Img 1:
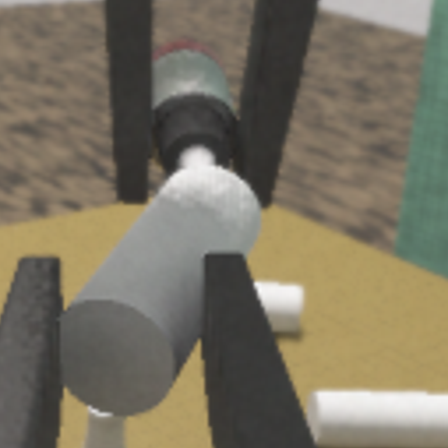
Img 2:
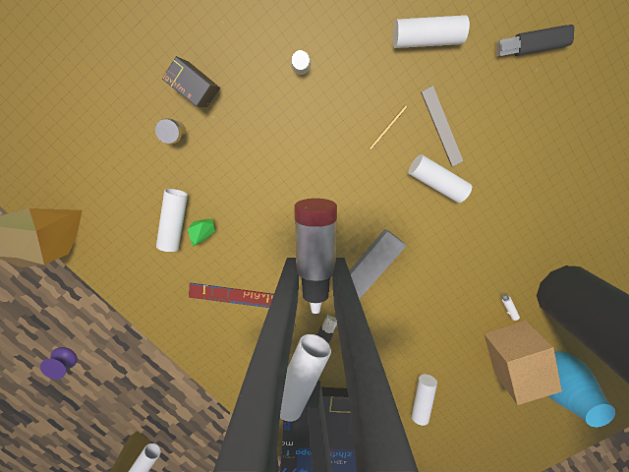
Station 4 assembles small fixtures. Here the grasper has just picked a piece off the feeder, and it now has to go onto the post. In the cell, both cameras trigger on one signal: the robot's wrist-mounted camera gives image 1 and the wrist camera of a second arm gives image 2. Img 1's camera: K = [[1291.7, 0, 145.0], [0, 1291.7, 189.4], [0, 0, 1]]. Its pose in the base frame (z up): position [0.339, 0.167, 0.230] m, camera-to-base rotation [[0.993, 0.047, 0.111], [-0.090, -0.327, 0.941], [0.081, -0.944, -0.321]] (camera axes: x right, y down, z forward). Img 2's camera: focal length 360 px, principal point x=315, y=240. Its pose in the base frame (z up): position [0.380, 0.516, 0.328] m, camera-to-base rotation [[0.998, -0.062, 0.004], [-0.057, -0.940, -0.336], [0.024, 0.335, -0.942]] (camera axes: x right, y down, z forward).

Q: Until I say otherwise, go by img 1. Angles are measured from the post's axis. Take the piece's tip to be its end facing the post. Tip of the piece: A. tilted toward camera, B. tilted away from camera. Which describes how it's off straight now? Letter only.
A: B
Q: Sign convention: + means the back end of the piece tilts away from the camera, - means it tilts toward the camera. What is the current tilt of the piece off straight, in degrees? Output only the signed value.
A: -4
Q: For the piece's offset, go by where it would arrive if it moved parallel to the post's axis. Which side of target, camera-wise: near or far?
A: Near.
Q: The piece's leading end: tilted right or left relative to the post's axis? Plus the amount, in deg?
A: 20° right
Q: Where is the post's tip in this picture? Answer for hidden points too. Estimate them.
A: x=200, y=183
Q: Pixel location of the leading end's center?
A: x=209, y=214
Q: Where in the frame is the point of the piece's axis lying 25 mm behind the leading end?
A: x=169, y=273
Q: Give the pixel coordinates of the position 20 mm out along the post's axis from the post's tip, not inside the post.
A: x=207, y=225
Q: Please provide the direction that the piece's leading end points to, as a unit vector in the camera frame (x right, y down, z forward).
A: [0.31, -0.38, 0.87]
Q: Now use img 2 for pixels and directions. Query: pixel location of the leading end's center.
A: x=315, y=346
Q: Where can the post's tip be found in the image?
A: x=315, y=311
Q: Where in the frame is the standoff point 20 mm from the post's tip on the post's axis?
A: x=315, y=339
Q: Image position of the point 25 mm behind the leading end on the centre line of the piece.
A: x=301, y=376
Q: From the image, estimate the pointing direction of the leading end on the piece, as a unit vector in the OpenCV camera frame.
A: [0.34, -0.85, -0.40]
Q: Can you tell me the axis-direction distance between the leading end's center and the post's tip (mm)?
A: 22.1
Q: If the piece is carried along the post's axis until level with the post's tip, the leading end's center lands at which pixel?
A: x=315, y=314
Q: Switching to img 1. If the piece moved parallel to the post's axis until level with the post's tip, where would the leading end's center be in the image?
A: x=201, y=168
